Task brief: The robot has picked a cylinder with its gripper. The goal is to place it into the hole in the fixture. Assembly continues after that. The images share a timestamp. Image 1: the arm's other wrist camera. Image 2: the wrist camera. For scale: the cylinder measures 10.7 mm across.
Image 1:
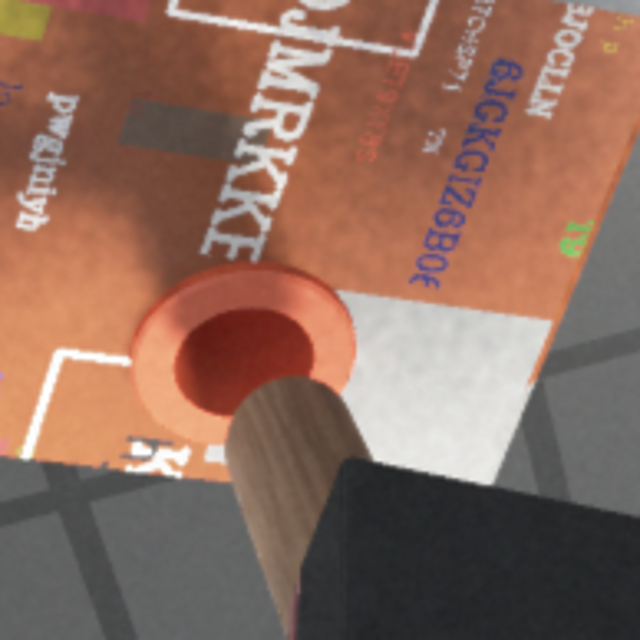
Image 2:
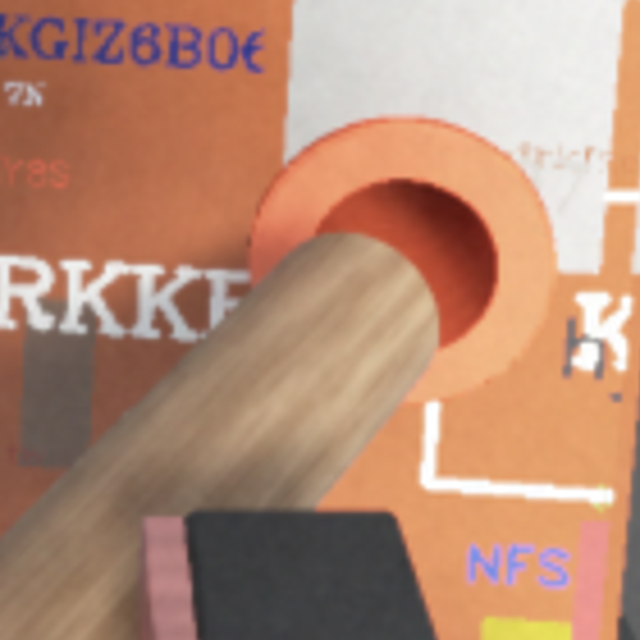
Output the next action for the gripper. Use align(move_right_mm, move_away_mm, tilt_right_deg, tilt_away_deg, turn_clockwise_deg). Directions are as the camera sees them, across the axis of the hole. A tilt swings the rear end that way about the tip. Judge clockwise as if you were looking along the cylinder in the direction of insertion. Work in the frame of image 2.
align(2.8, 2.3, 21, 4, 0)

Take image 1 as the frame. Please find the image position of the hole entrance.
(244, 363)

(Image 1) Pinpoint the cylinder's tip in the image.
(286, 434)

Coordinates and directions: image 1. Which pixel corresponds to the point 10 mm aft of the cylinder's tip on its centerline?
(311, 492)

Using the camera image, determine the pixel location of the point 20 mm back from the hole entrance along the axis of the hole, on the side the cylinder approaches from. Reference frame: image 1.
(264, 557)

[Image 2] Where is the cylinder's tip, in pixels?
(360, 308)

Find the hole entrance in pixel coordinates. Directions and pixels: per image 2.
(402, 268)

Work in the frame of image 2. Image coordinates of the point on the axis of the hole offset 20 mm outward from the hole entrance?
(422, 409)

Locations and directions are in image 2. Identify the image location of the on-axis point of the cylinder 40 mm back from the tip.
(85, 610)

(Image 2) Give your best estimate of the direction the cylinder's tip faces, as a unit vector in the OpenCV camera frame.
[0.45, -0.20, 0.87]

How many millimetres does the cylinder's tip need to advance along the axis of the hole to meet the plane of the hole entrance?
10.7 mm

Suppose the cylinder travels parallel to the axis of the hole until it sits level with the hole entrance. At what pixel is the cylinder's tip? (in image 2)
(353, 238)

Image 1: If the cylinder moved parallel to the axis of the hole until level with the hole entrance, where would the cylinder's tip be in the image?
(274, 337)
